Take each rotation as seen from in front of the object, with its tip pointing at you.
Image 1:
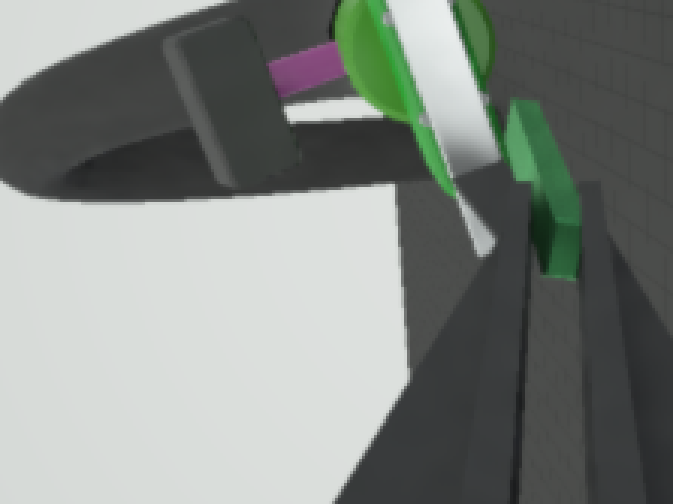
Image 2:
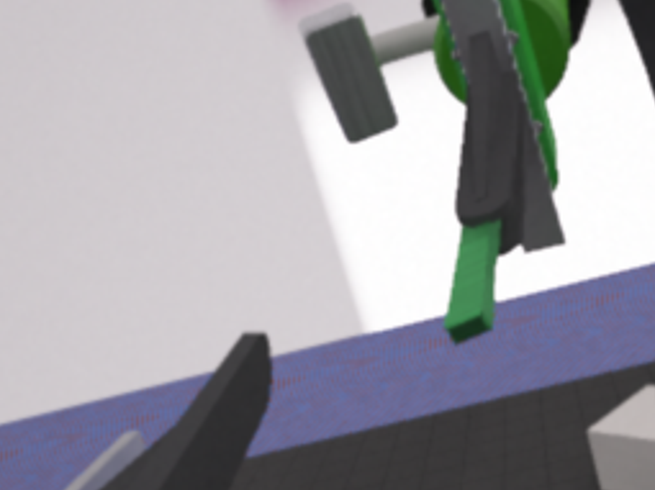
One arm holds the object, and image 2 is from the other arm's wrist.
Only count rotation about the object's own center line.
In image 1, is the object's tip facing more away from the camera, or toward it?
away
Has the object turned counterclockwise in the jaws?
yes
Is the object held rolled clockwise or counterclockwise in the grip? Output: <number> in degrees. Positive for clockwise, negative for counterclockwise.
-10
